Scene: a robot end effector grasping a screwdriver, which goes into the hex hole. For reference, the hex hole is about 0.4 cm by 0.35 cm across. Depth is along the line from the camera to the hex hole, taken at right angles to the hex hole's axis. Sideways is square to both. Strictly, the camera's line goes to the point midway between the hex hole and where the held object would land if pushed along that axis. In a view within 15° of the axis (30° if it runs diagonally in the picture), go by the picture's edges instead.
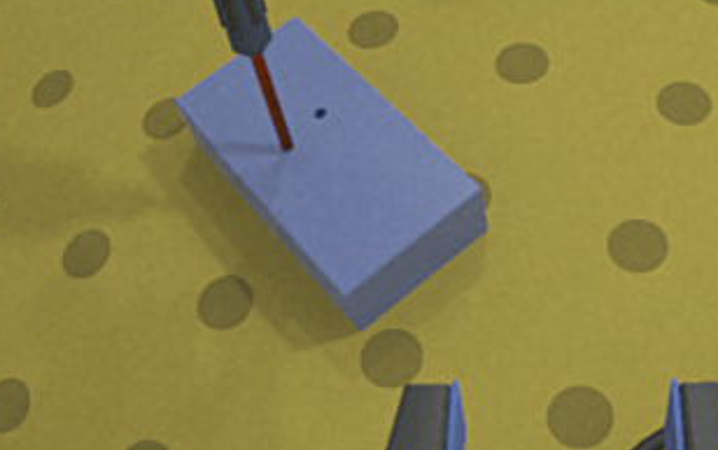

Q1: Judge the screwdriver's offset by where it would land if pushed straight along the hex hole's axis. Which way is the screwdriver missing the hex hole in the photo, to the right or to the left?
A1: It's missing it to the left.

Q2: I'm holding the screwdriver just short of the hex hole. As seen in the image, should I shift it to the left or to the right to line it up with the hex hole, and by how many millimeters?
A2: To the right, 12 mm

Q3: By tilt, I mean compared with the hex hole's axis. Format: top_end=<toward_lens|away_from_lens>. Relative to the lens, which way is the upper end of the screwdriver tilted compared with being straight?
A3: top_end=away_from_lens

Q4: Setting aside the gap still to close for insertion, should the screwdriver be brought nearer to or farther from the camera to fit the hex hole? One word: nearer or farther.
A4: farther

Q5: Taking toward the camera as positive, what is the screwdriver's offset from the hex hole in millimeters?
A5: 8 mm
